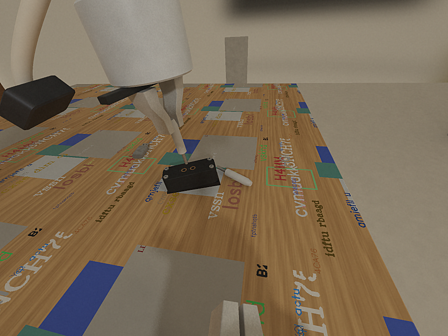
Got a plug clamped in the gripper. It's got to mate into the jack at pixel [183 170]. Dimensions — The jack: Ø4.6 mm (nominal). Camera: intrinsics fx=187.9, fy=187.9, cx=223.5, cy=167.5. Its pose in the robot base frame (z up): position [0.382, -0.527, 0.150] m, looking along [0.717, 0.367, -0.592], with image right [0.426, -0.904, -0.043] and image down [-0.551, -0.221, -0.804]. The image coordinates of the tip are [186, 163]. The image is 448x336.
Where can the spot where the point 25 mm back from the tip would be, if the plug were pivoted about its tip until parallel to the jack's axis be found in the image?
[181, 146]

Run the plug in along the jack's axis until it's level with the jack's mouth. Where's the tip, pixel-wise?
[188, 170]

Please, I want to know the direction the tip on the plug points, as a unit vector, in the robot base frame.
[0.08, -0.10, -0.99]

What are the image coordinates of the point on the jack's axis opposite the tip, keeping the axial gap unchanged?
[181, 163]

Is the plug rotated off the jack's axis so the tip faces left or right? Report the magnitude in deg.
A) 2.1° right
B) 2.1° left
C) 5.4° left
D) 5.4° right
A

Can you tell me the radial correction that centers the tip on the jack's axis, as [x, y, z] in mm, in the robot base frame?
[-0.7, 7.2, -0.6]

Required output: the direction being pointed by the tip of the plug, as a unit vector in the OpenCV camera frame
[0.17, 0.77, 0.61]

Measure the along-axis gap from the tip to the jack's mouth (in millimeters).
11.1

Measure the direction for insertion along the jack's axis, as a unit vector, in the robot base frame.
[0.05, -0.07, -1.00]

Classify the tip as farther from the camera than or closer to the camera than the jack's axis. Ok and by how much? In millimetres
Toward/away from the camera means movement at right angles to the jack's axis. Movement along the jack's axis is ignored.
Unclear from this view: somewhere between 7.0 mm closer and 3.0 mm farther. A closer look or another angle would help.

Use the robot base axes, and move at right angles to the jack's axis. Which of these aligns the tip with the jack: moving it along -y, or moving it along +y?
+y
